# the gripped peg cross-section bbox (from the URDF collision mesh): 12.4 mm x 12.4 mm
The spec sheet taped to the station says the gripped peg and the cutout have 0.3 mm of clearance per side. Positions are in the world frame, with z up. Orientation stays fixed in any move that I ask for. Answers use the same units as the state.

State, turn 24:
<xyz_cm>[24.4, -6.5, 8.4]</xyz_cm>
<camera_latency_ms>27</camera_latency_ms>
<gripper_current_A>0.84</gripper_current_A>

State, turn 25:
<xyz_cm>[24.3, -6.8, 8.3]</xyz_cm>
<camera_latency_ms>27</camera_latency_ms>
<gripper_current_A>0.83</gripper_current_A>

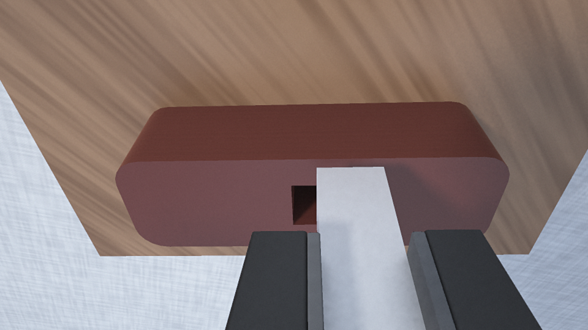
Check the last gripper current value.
0.83 A
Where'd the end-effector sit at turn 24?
[24.4, -6.5, 8.4]
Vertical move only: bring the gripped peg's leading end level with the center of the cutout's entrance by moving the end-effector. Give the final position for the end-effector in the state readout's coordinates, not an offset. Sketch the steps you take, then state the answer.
Now at [24.3, -6.8, 8.3]
Move by [0.0, 0.0, -0.8]
x: 24.3 + 0.0 = 24.3
y: -6.8 + 0.0 = -6.8
z: 8.3 - 0.8 = 7.5
Answer: [24.3, -6.8, 7.5]
